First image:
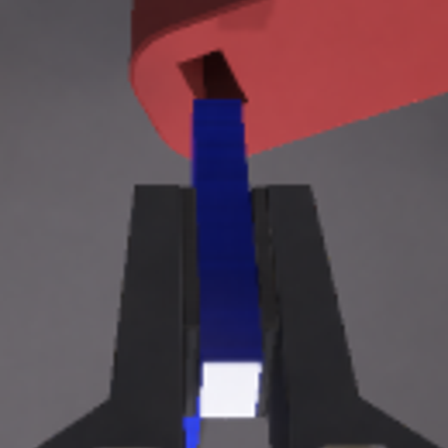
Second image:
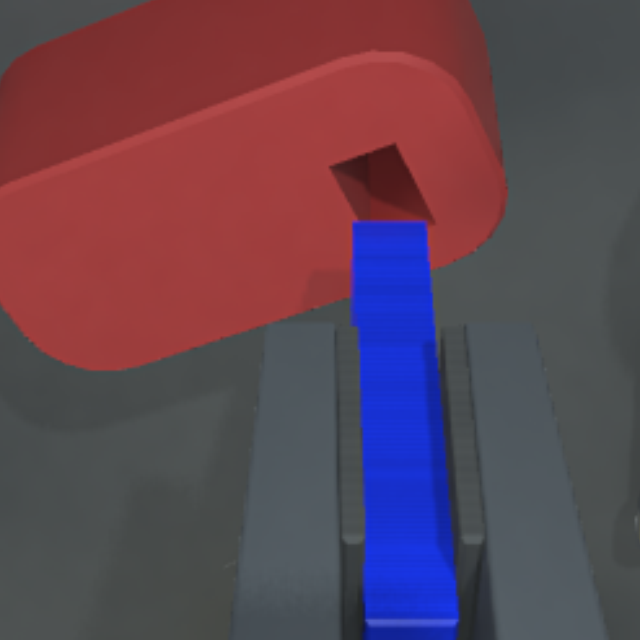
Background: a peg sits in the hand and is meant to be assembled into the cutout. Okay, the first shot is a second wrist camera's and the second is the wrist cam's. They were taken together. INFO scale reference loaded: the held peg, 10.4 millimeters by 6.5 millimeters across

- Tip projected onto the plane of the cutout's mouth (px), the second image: x=383, y=195
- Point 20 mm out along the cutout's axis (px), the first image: x=218, y=179
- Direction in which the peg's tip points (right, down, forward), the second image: [0.00, -0.70, 0.71]
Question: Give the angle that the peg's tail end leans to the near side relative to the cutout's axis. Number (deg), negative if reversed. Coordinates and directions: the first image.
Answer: 0.0
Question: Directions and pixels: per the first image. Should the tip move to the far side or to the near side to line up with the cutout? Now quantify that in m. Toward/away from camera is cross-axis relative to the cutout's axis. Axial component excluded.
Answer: 0.0000 m
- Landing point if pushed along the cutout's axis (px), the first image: x=213, y=83
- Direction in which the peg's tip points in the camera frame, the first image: [0.00, -0.70, 0.71]
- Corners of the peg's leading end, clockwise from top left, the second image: x=352, y=219, x=426, y=219, x=420, y=306, x=350, y=306
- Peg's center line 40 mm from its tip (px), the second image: x=406, y=624
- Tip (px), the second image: x=387, y=264
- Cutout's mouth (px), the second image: x=383, y=195
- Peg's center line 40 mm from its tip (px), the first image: x=228, y=364
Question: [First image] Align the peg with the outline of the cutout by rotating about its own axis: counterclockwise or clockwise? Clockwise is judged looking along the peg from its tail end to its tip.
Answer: Counterclockwise
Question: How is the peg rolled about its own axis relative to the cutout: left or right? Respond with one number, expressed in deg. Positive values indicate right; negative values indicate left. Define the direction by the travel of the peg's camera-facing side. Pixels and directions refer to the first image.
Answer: 24.2
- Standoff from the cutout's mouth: 0.0098 m
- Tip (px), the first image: x=215, y=128
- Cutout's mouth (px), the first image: x=213, y=83
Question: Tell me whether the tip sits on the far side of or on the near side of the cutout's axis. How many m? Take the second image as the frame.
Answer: 0.0000 m
